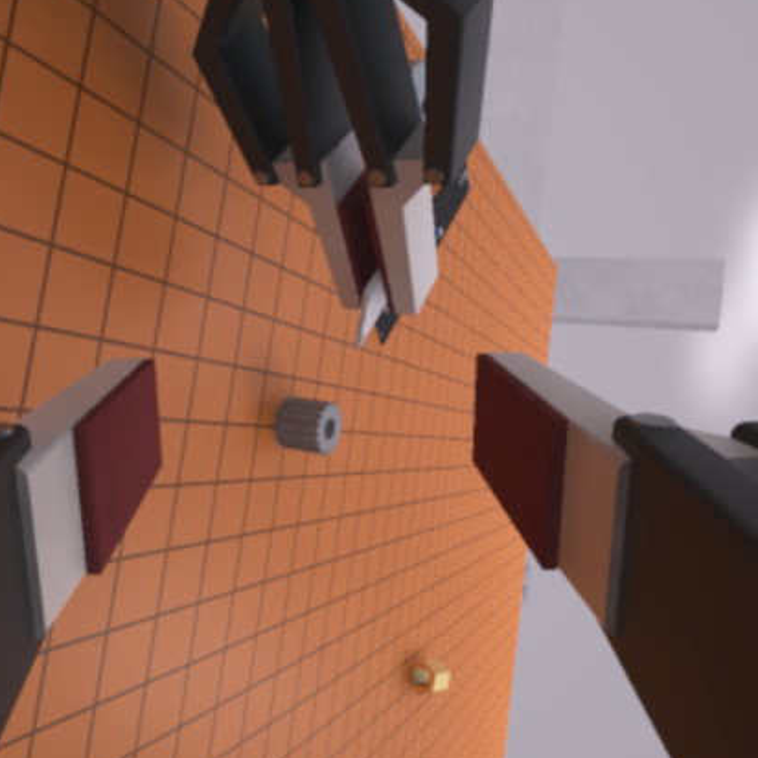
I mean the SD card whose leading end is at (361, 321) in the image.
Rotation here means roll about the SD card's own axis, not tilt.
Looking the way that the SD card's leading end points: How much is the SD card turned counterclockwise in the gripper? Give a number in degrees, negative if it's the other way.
20

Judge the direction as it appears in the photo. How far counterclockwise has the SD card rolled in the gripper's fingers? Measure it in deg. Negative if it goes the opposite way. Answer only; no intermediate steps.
-20

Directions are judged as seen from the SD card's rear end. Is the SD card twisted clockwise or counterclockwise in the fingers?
Counterclockwise
